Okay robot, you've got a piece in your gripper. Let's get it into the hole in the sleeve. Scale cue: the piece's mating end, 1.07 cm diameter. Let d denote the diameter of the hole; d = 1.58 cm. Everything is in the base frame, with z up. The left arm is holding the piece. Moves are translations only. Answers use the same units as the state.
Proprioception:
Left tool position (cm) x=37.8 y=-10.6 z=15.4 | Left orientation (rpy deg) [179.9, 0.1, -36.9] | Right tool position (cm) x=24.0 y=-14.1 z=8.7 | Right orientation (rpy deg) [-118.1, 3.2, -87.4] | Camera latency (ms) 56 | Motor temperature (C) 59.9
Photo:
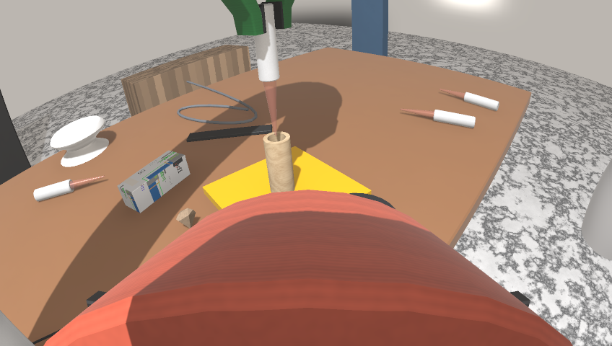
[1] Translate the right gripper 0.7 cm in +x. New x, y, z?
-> x=24.7 y=-14.1 z=8.7
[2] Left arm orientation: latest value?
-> [179.9, 0.1, -36.9]
